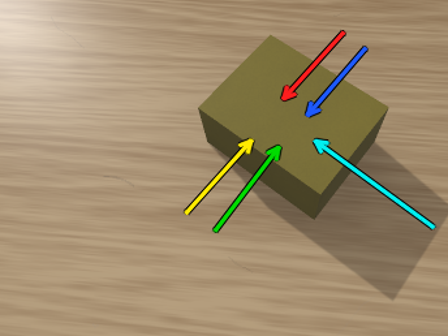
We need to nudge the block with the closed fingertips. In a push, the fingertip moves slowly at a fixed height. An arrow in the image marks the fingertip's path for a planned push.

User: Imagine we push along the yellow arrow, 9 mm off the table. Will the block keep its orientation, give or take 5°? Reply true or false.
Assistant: false
